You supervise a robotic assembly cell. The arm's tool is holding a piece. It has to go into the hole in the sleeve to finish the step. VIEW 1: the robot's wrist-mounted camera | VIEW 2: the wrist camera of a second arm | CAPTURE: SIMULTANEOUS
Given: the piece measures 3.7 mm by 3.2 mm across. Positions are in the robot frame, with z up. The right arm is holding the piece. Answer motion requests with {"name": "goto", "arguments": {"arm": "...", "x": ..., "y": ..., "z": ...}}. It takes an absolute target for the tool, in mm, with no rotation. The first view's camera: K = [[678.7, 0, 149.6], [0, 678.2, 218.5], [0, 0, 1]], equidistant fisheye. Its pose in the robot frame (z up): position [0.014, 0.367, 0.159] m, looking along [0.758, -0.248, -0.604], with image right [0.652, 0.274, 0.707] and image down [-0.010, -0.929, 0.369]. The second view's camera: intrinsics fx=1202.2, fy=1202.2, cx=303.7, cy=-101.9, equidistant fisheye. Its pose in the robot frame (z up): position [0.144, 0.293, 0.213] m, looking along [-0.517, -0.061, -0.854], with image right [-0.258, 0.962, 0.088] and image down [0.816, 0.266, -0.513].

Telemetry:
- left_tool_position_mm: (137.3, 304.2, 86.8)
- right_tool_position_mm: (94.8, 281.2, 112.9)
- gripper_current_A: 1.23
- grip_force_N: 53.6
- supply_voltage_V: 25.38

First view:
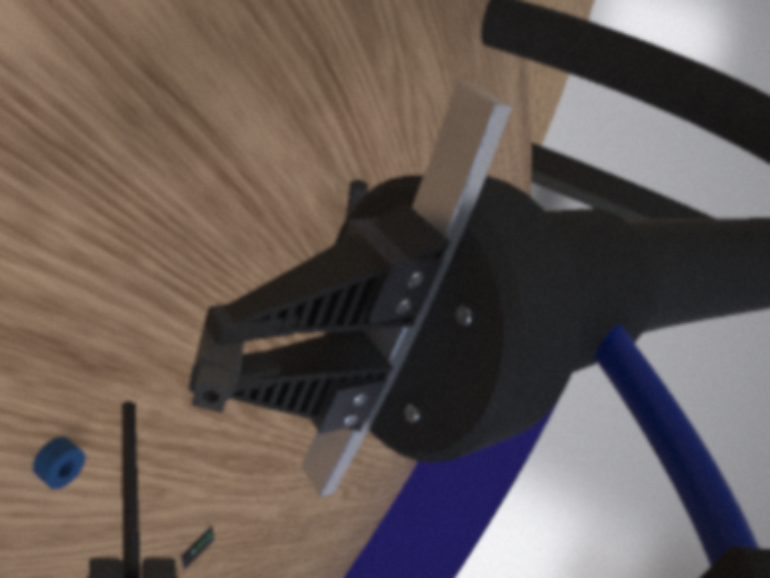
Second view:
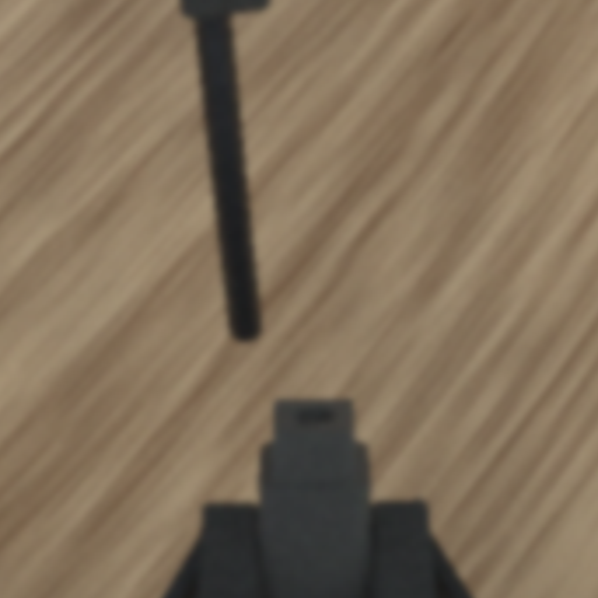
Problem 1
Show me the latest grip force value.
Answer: 53.6 N
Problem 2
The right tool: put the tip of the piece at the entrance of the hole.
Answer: {"name": "goto", "arguments": {"arm": "right", "x": 103.2, "y": 289.6, "z": 126.7}}
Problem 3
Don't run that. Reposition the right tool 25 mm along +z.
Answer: {"name": "goto", "arguments": {"arm": "right", "x": 94.8, "y": 281.2, "z": 137.9}}
